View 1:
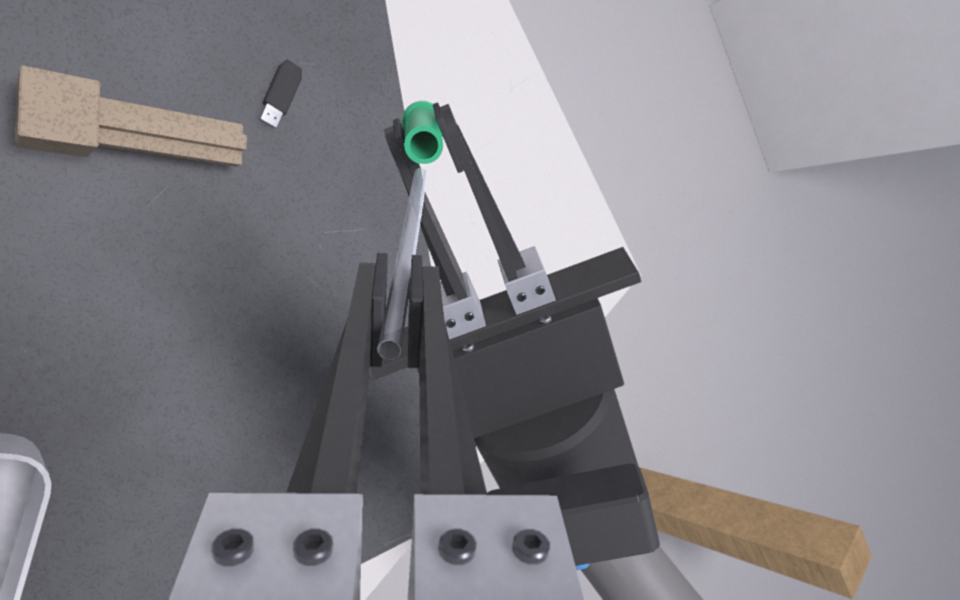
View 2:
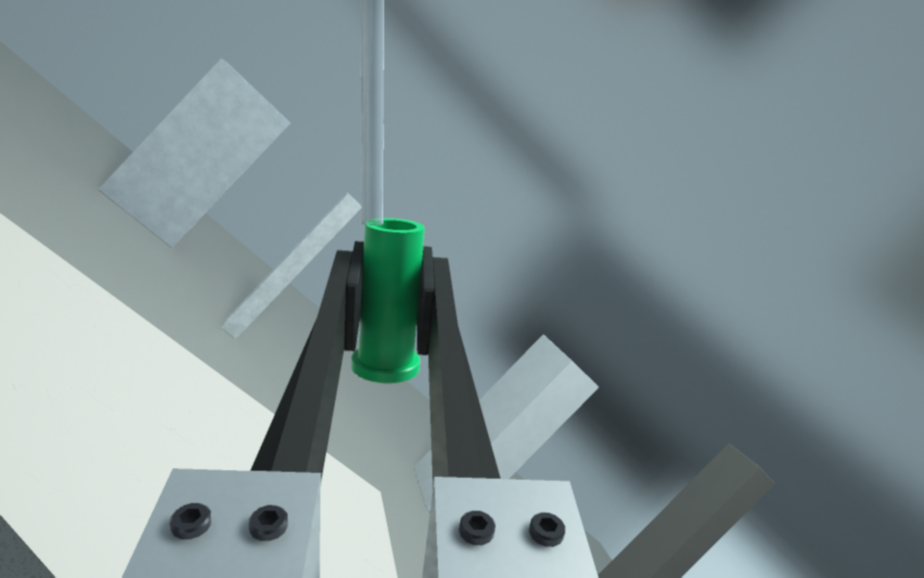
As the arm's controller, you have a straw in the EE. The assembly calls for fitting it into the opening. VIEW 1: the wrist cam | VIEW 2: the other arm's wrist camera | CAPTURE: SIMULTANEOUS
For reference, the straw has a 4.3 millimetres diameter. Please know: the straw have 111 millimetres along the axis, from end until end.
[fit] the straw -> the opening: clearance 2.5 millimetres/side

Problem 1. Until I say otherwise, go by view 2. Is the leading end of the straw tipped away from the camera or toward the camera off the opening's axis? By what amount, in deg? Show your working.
If it were straight, the straw would be seen about 77° from end-on
It's seen about 79° from end-on
Its rear end leans 79 - 77 = 2° away from the camera, so its leading end points toward the camera
So: Toward, 2°
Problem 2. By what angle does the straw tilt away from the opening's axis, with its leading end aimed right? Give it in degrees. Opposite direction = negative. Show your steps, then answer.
Leading end at (372, 223)
30 mm back along its center line: (372, 64)
If it were straight, that would be at (380, 64)
The difference has a component of 8.7 px left
At about 5.45 px/mm, that's 8.7 / 5.45 = 1.6 mm
Its rear end leans asin(1.6 / 30) = 3° that way, so its leading end points right
So: +3
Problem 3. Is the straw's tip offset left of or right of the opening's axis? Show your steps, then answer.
Leading end at (372, 223), opening at (394, 225)
Gap along the axis ≈ 1.9 mm
Pushed straight in, it lands at (371, 232)
Its miss has a component of 22.9 px left
Scale that way ≈ 4.85 px/mm
Offset = 22.9 / 4.85 = 4.7 mm
So: Left
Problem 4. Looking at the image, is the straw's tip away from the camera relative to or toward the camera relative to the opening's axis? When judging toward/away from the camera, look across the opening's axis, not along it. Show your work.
View 2: leading end at (372, 223), opening at (394, 225)
View 1: leading end at (420, 174), opening at (424, 145)
Let g be the gap along the axis, d the offset away from view 2's camera, and s the offset to the right in view 2
s ≈ -4.7 mm
In view 2 it looks 0.0 mm out along the axis: 0.97 g + 0.23 d = 0.0
In view 1 it looks 9.3 mm out along the axis: 0.25 g - 0.91 d - 0.34 s = 9.3
Solving: g = 1.9 mm, d = -7.9 mm
So: Toward
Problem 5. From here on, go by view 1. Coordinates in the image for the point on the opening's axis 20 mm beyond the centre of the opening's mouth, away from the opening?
(425, 162)
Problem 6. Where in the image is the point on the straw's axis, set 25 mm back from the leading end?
(416, 198)
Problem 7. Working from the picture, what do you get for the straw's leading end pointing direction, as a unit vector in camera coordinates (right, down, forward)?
[-0.03, -0.46, 0.89]
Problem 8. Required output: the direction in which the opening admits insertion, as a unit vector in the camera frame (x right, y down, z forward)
[-0.09, -0.47, 0.88]
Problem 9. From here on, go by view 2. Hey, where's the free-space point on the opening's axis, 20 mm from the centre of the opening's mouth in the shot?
(401, 129)
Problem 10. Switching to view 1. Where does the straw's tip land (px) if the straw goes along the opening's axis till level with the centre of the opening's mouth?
(420, 172)
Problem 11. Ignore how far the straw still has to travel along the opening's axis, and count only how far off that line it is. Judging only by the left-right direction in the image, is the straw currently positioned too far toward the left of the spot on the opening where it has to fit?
Yes
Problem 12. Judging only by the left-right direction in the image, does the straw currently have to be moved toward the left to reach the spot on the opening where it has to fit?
No
